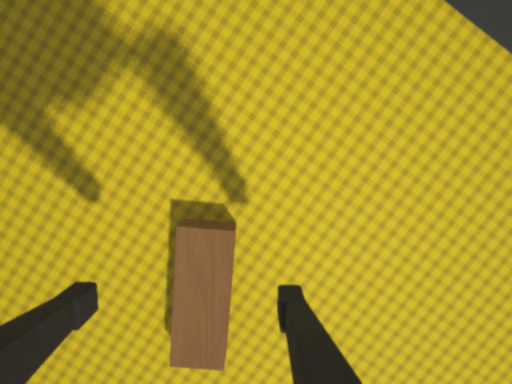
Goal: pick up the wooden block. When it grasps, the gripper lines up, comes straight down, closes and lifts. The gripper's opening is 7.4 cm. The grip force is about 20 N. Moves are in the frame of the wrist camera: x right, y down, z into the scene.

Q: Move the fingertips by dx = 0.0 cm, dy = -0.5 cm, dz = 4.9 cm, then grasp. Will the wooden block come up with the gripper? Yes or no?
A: Yes

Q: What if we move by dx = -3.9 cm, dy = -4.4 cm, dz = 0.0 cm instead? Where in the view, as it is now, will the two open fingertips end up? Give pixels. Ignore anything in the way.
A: [4, 190] and [183, 193]

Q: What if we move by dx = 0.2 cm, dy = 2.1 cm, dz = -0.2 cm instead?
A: [100, 348] and [281, 350]

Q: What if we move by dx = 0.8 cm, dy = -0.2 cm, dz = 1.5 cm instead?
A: [131, 280] and [291, 282]

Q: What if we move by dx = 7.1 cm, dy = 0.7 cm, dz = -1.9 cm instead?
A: [273, 335] and [482, 338]

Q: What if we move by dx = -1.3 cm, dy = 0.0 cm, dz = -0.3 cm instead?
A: [64, 298] and [246, 301]

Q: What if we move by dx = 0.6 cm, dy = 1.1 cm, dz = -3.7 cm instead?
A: [54, 374] and [304, 377]

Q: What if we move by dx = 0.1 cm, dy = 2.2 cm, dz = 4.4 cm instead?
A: [140, 308] and [273, 310]
